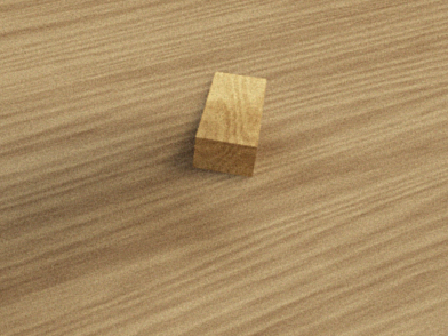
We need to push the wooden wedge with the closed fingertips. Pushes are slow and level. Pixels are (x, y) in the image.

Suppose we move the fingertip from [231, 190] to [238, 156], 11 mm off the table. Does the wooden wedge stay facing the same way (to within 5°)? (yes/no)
yes
